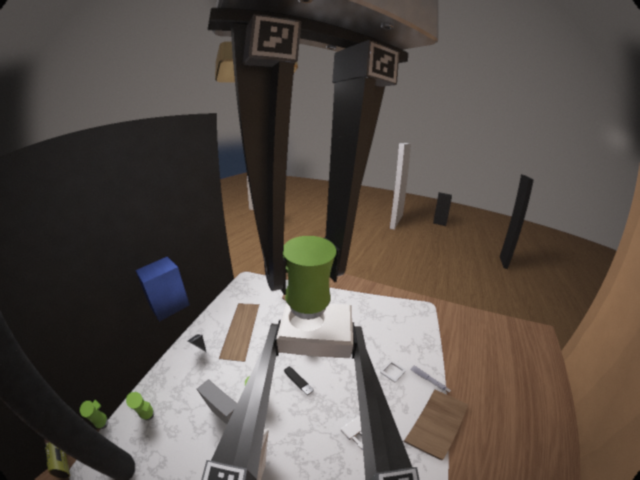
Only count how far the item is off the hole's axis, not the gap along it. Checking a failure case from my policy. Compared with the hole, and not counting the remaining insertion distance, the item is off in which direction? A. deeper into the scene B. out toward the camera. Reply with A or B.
B
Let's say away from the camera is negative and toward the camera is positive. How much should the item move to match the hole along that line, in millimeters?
-7 mm
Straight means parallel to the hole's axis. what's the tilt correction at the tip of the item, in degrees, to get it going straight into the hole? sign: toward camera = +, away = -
+4°
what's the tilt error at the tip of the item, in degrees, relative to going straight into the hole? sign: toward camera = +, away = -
-4°
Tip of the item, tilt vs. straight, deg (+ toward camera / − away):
-4°
